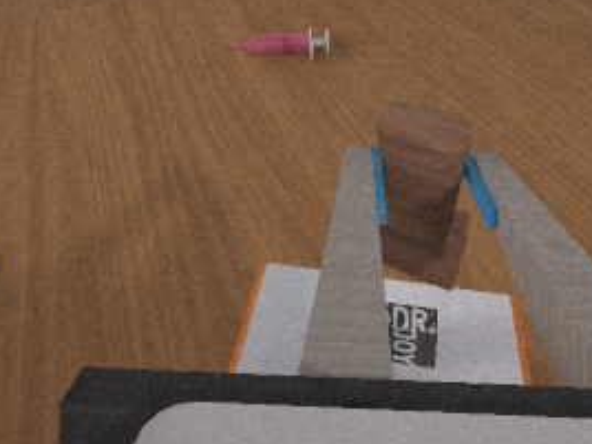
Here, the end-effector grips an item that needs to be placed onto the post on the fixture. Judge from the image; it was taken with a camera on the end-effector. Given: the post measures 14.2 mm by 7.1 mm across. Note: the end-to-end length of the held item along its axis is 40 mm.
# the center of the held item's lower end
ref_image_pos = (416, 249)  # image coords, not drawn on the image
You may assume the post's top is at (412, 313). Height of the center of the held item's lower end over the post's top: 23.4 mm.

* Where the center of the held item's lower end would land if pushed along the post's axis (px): (412, 313)
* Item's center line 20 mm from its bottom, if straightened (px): (419, 189)

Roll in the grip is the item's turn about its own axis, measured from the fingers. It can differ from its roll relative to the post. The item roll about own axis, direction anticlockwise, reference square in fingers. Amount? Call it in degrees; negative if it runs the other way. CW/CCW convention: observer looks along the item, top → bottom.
-23

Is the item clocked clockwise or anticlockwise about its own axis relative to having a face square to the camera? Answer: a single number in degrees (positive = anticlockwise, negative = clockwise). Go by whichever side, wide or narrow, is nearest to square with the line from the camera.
-15

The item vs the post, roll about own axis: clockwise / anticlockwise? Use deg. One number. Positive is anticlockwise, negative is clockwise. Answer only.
-17

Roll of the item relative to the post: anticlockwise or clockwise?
Clockwise

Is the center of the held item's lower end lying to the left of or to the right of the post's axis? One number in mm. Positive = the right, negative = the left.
0.0
